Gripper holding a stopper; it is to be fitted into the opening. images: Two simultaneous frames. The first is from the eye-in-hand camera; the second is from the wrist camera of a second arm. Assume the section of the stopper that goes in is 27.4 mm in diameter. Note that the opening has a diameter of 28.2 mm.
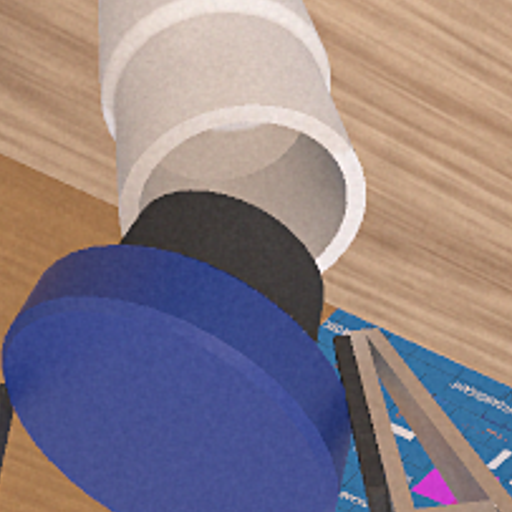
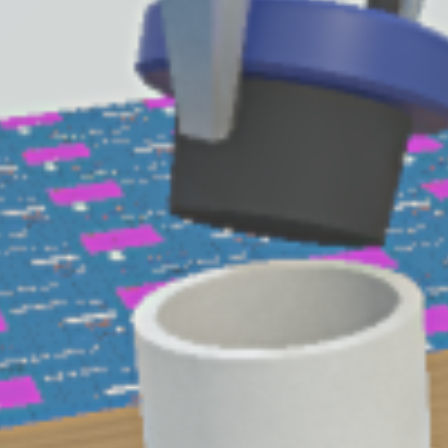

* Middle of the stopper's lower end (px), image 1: (225, 268)
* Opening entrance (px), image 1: (243, 208)
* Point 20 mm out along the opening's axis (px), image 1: (271, 331)
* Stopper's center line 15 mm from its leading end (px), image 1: (183, 369)
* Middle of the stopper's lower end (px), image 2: (276, 229)
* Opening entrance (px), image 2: (277, 305)
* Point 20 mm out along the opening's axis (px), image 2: (264, 137)
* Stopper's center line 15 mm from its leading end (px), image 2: (296, 102)
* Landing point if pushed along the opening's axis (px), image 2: (281, 293)
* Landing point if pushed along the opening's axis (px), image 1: (216, 224)

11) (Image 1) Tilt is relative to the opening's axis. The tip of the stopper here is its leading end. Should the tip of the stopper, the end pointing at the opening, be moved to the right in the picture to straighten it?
No

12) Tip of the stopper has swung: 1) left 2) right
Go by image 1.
2

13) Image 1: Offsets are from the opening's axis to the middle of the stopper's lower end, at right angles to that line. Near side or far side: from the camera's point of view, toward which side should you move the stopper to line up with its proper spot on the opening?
Near side

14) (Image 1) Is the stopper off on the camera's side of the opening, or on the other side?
the other side

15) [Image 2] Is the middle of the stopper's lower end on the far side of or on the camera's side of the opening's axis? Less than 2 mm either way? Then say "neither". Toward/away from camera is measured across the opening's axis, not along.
Far side

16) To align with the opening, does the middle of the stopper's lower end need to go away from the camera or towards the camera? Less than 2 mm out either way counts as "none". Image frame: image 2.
Towards
